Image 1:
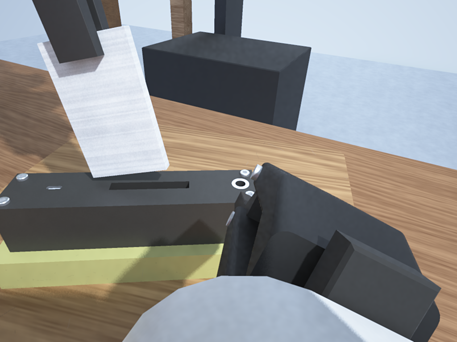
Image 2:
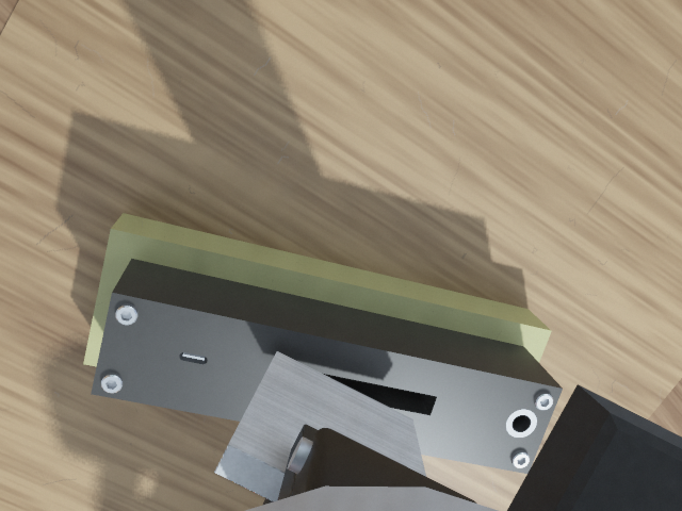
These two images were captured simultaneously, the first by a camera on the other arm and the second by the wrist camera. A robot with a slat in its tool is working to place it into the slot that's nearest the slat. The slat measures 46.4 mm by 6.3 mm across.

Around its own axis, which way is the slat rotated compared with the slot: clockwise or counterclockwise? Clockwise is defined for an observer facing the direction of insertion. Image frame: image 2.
Clockwise
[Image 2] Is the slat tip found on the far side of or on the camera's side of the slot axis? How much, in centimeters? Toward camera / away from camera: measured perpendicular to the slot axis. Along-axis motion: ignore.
Camera's side, 0.7 cm
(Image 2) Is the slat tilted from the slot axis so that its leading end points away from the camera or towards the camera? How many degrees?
Away, 14°
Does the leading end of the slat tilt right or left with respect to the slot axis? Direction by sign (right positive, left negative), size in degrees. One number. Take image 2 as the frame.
+5
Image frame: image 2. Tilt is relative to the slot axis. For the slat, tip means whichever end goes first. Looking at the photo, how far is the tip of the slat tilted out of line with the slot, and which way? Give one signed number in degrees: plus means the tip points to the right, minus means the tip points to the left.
5°
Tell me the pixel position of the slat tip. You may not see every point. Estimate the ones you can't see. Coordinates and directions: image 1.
(131, 171)
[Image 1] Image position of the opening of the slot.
(150, 185)
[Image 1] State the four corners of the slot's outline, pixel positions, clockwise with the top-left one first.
(111, 182), (189, 181), (189, 188), (108, 189)
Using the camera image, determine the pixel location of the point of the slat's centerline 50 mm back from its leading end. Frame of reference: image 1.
(101, 87)
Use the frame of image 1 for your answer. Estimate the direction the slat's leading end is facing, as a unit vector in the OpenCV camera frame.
[0.17, 0.88, 0.44]
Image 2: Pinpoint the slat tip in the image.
(340, 394)
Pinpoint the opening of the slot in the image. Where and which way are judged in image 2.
(365, 392)
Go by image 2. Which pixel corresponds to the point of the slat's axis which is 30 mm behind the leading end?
(337, 428)
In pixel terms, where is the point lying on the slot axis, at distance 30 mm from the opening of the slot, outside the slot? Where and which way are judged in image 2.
(383, 444)
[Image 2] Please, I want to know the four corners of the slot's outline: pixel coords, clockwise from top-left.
(297, 368), (437, 396), (430, 415), (291, 388)
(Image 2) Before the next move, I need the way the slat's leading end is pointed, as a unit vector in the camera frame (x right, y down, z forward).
[0.03, -0.09, 1.00]
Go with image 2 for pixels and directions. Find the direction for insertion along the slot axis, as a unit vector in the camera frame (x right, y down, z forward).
[-0.13, -0.29, 0.95]
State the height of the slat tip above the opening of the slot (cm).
0.9 cm
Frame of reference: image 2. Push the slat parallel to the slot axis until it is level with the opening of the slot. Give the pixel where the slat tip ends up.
(336, 380)
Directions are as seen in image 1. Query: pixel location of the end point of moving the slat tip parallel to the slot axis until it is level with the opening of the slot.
(133, 183)
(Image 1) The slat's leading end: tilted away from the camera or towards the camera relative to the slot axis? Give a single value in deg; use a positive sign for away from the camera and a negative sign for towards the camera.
-11
